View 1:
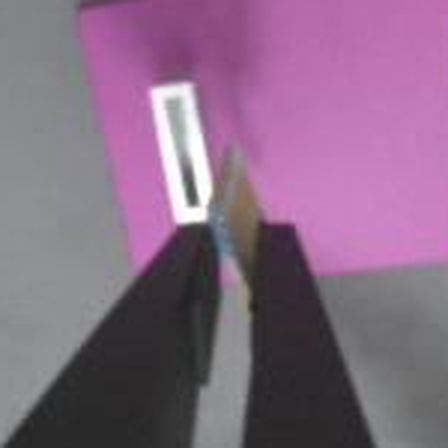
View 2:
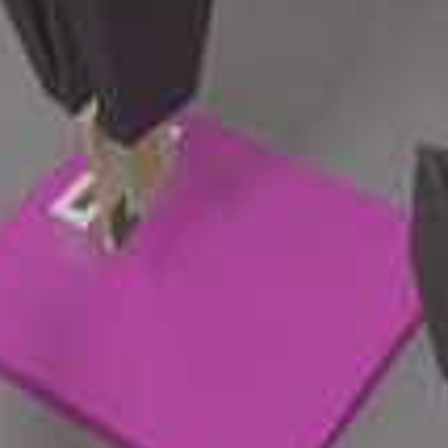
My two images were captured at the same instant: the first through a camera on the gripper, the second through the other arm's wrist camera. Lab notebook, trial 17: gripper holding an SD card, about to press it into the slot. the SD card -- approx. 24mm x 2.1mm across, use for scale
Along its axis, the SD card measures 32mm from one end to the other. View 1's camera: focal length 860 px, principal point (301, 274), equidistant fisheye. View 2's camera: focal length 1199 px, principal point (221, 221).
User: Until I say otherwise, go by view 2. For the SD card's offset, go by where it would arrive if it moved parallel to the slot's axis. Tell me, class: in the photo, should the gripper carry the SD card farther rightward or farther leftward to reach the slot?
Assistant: It should carry it farther leftward.
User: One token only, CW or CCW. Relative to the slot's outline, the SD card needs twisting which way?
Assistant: CW
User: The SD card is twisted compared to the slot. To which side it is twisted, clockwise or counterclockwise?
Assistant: Counterclockwise
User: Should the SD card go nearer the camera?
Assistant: No
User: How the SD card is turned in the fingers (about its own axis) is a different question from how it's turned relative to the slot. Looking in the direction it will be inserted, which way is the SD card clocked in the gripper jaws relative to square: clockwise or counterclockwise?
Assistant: Counterclockwise
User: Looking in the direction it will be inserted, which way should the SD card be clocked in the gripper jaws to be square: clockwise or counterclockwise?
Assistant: Clockwise
